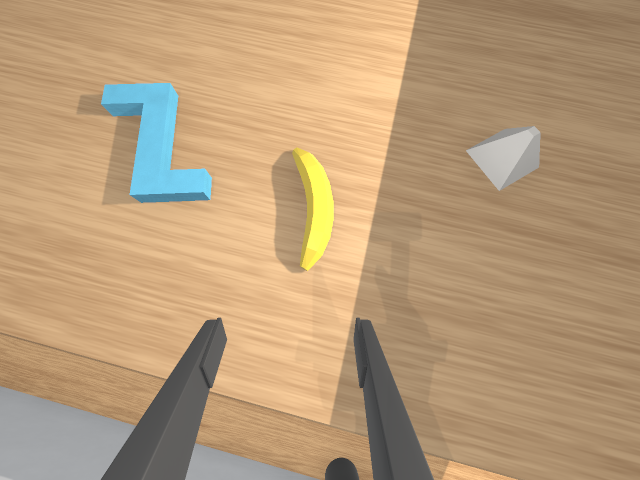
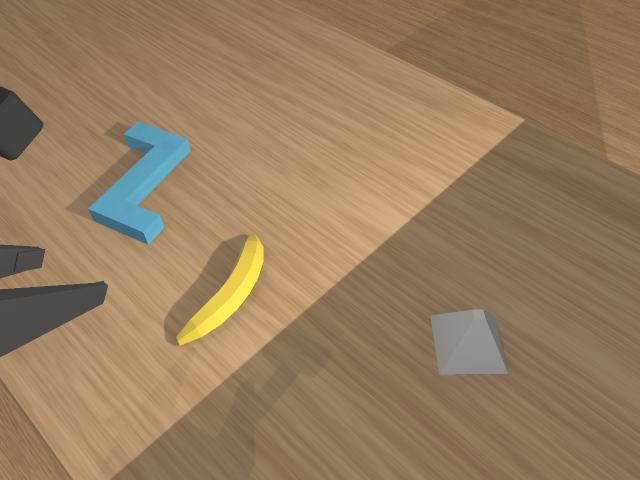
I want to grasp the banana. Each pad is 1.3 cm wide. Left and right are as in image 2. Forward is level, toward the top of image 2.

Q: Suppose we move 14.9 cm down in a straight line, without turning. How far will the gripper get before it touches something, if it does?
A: All the way
